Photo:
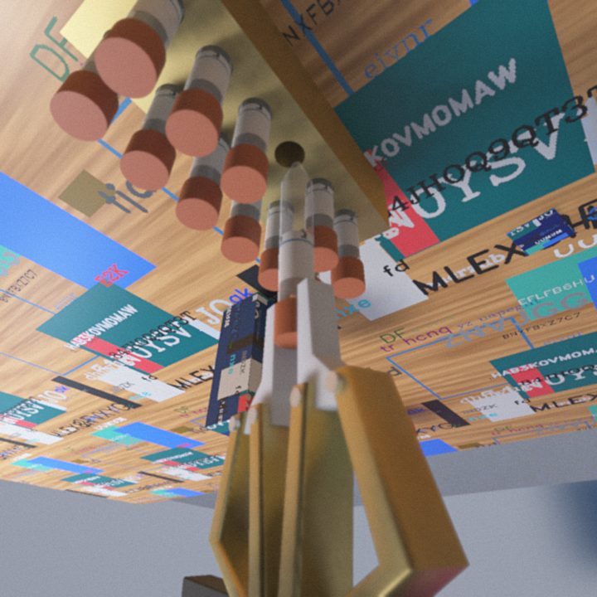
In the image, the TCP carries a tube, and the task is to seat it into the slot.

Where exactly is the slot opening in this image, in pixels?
[289, 154]
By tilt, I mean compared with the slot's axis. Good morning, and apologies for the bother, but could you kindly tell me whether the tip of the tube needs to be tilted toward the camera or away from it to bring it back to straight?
Away
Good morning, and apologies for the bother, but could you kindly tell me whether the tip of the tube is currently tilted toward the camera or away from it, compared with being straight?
Toward
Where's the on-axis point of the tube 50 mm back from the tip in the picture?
[296, 279]
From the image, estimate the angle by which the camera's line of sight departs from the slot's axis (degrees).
34°
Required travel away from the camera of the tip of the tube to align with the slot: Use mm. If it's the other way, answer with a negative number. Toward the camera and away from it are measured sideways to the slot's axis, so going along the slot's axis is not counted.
1.0
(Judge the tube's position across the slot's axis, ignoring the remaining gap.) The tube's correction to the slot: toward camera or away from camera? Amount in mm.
Away from camera, 1.0 mm.
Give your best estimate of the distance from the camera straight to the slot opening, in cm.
16.7 cm
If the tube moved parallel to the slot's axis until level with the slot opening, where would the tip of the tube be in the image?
[297, 153]
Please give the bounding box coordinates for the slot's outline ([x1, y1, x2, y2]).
[274, 140, 305, 168]
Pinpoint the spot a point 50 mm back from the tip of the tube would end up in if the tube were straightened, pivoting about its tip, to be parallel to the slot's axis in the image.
[292, 265]
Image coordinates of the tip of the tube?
[296, 164]
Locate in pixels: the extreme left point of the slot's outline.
[274, 153]
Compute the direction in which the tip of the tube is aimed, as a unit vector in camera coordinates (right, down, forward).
[0.00, -0.88, 0.47]
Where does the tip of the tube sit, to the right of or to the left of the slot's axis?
right
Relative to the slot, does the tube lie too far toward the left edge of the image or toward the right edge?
It lies too far toward the right edge.
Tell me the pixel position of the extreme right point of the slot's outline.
[305, 155]
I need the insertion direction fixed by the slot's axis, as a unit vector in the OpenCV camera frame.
[0.02, -0.81, 0.59]
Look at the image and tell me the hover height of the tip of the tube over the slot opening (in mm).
7.1 mm
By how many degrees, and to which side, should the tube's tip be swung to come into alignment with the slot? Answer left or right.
2 degrees, right
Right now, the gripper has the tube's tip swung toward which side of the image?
Left
